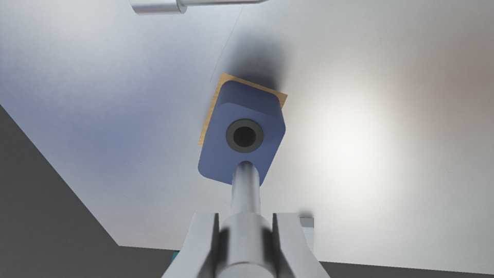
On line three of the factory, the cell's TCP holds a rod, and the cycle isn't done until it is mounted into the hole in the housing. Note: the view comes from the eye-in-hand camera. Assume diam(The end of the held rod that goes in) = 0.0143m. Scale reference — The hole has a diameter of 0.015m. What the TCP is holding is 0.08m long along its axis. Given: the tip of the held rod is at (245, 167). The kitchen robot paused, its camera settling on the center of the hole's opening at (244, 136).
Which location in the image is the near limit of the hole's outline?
(244, 126)
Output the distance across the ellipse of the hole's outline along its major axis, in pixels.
23
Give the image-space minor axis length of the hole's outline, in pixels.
21
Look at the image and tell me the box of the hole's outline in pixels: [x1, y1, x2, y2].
[233, 126, 256, 147]
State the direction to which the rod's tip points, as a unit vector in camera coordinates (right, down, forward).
[0.00, -0.46, 0.89]
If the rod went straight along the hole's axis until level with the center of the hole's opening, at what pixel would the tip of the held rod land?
(245, 142)
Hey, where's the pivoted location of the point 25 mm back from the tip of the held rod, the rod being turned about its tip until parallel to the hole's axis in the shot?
(245, 194)
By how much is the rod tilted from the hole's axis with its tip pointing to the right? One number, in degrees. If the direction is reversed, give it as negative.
0
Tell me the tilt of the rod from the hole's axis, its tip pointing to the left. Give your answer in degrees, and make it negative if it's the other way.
0
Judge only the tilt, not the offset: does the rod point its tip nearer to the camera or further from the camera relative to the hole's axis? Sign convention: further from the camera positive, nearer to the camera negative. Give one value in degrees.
0
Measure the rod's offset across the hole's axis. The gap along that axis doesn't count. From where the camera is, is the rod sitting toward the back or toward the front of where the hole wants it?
back
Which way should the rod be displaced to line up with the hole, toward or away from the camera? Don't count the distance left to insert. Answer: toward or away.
toward
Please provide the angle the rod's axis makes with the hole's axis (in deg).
0
